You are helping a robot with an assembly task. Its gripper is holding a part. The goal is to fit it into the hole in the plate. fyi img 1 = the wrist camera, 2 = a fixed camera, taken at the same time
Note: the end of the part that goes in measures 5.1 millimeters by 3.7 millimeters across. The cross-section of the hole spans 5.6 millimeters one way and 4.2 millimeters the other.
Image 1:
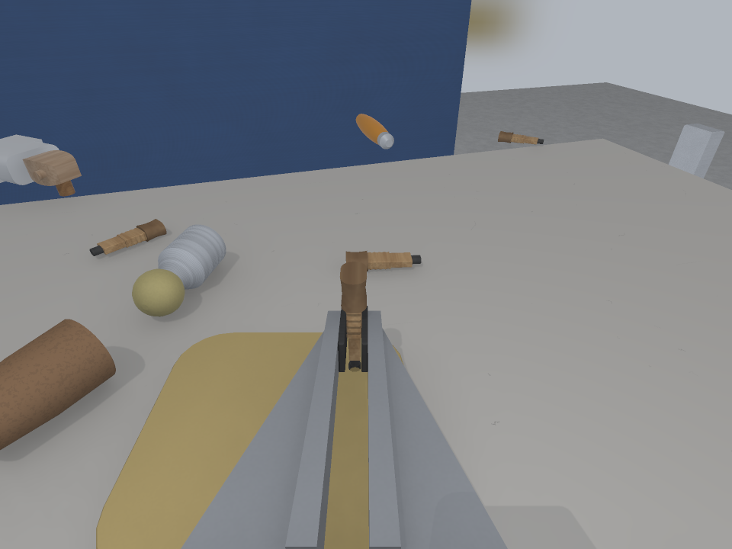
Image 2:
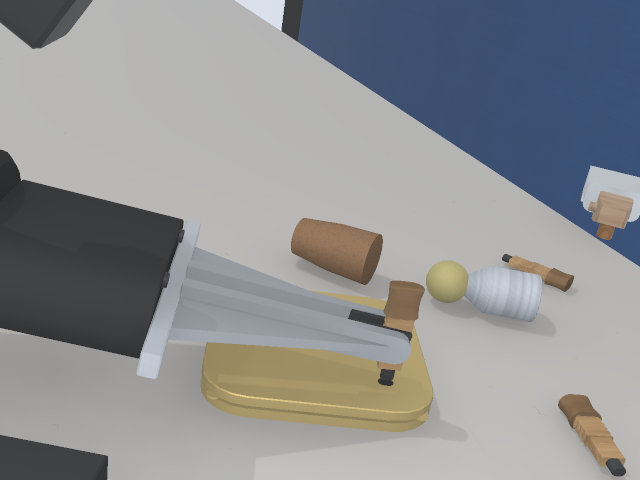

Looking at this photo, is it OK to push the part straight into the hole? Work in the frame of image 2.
Yes. It's lined up and straight, so guide it straight in.

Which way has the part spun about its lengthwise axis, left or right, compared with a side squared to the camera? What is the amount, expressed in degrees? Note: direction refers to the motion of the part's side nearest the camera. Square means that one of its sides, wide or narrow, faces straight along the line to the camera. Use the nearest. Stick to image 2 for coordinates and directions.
Unclear from this view: somewhere between 0 degrees and 31 degrees right. A closer look or another angle would help.
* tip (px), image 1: [355, 361]
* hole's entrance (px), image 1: [354, 365]
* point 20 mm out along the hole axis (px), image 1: [353, 322]
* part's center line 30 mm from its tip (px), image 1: [353, 293]
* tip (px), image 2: [386, 377]
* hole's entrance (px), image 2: [385, 381]
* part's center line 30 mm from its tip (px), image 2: [402, 306]
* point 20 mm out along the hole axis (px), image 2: [396, 335]
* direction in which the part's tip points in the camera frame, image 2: [-0.15, 0.90, 0.41]
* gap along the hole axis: 2.1 mm
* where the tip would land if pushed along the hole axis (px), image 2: [385, 382]
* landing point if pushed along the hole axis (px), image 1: [355, 365]

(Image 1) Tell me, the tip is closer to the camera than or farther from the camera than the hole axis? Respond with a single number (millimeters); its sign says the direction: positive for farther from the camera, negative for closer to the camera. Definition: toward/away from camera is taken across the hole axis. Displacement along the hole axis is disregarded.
-0.1
